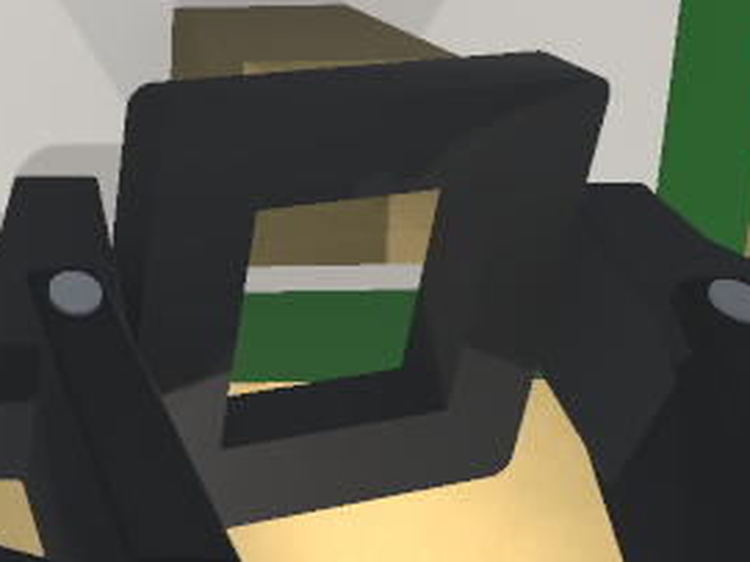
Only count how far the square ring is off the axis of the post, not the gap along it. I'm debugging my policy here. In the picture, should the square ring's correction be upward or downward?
Upward
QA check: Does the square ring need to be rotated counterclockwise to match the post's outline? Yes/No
Yes
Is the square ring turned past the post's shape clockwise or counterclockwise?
clockwise
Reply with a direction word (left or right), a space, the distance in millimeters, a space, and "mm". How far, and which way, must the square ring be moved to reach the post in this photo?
right 10 mm
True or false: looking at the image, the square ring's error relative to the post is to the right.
False
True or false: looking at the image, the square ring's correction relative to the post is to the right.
True
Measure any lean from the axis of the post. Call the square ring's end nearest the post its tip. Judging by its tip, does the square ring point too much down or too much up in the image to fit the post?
up
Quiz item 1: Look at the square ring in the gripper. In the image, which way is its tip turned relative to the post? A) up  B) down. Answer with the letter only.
A
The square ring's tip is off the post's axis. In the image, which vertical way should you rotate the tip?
Down
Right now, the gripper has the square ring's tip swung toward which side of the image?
Left
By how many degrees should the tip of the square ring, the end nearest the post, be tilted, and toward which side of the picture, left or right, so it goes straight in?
15° to the right
